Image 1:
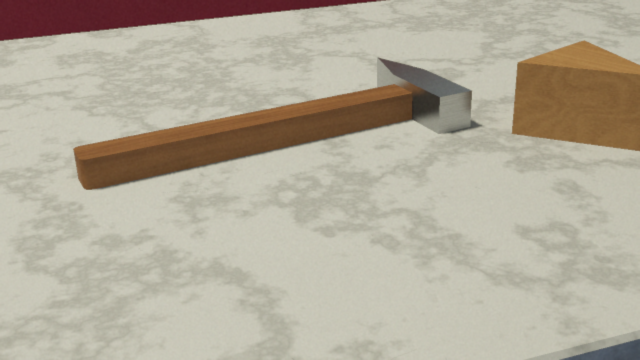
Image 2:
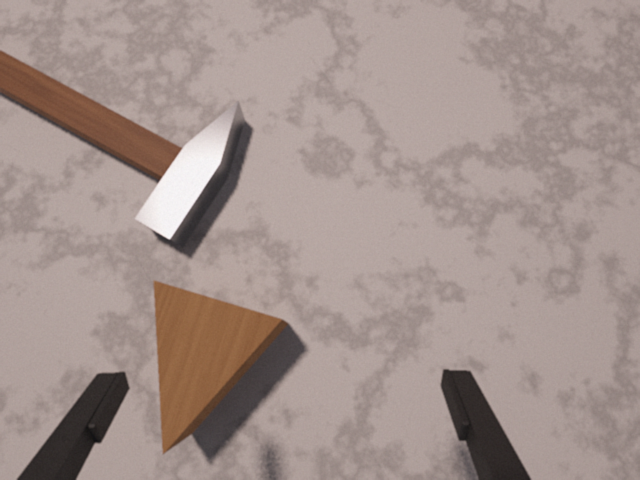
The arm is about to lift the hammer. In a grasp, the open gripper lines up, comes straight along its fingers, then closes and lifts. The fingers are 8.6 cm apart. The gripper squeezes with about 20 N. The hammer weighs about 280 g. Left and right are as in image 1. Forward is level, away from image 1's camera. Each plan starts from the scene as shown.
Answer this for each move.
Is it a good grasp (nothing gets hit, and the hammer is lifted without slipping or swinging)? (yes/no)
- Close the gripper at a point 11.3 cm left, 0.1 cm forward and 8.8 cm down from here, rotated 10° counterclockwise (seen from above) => no
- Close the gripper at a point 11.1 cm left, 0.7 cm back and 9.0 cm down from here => no
